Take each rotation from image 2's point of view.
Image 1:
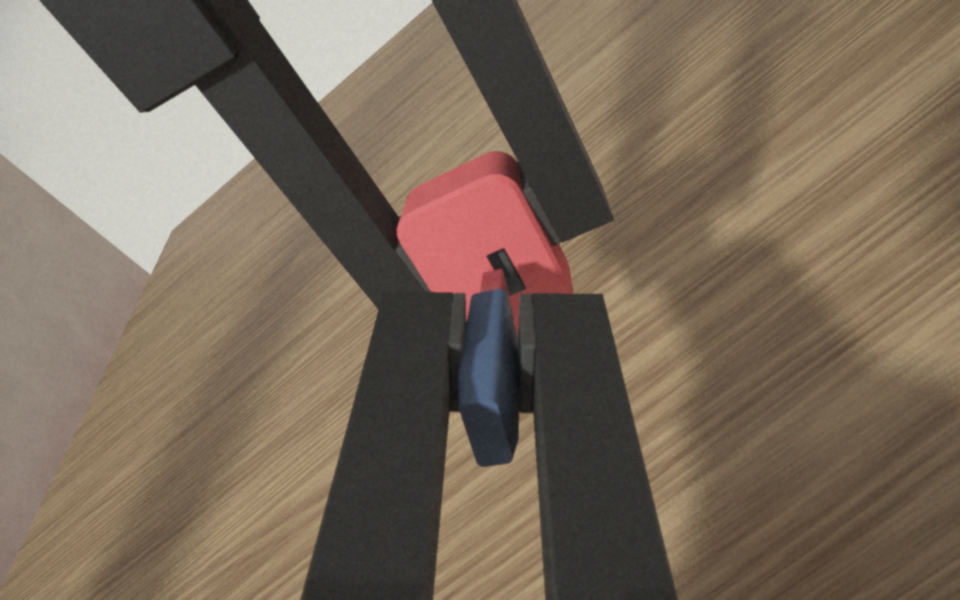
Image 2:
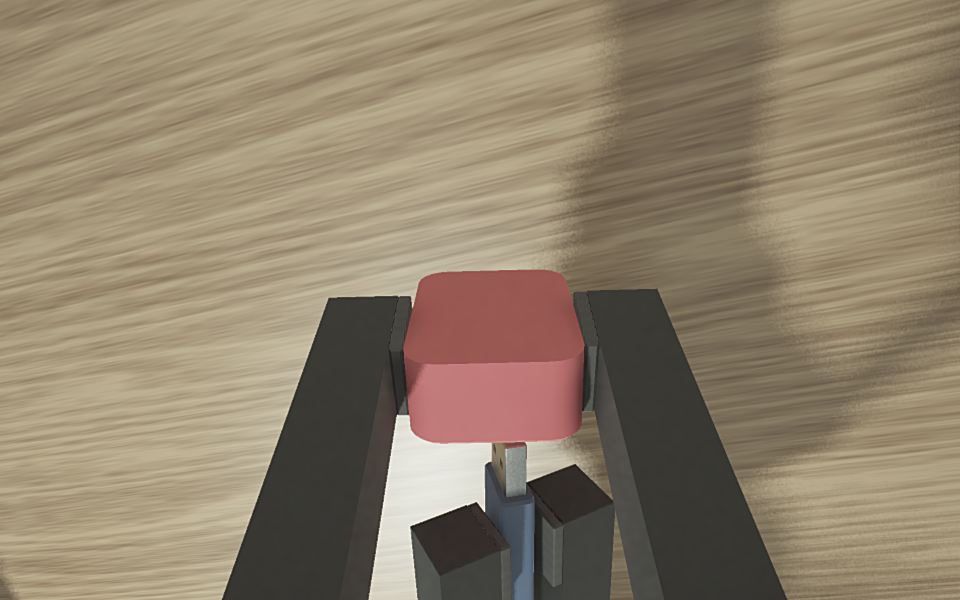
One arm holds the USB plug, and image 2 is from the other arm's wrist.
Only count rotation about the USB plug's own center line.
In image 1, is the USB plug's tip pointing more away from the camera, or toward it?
away

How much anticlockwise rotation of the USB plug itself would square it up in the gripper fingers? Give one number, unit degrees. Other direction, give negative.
14

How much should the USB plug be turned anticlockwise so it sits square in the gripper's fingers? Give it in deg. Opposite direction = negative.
14
